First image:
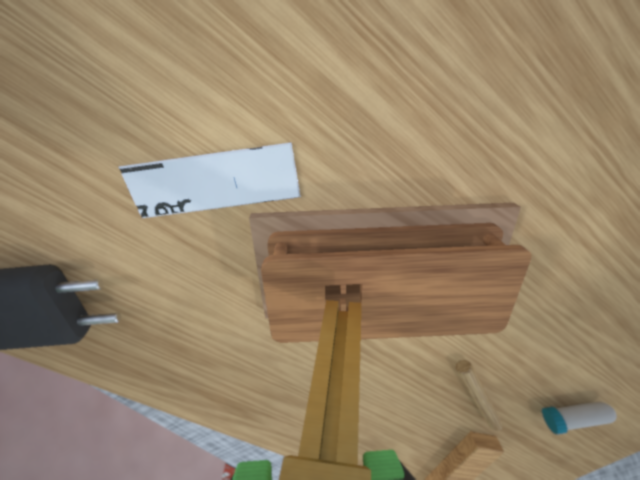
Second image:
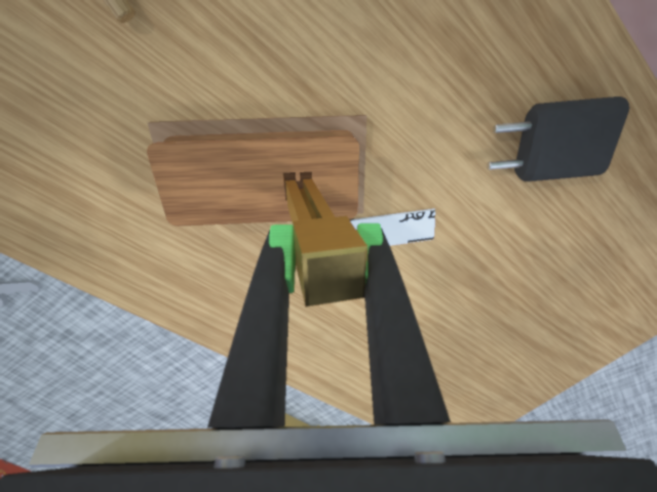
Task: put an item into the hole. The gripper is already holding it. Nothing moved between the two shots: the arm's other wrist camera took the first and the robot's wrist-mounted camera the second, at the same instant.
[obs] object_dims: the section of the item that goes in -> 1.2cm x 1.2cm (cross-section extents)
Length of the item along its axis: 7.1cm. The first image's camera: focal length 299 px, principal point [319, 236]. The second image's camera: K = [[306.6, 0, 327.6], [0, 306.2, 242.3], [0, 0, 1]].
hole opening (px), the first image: [343, 299]
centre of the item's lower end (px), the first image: [343, 314]
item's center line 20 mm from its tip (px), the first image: [338, 362]
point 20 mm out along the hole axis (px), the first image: [349, 341]
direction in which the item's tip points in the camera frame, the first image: [0.14, -0.47, 0.87]
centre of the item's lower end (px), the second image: [299, 192]
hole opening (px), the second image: [298, 186]
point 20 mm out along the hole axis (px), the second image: [296, 200]
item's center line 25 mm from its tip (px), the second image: [308, 213]
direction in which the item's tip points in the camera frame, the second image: [-0.21, -0.46, 0.86]
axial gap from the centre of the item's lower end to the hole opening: 8 mm
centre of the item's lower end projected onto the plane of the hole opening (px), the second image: [300, 186]
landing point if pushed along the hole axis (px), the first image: [341, 298]
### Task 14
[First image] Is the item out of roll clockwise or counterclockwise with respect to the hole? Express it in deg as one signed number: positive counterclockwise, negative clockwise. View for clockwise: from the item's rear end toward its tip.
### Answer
-0.7
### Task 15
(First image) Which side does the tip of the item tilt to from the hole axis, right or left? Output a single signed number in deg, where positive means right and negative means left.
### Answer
9.4
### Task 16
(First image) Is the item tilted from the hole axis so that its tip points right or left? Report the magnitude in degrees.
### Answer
9.4° right
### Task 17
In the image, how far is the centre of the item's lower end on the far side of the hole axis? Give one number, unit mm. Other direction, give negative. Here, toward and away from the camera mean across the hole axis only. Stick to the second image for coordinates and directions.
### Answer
0
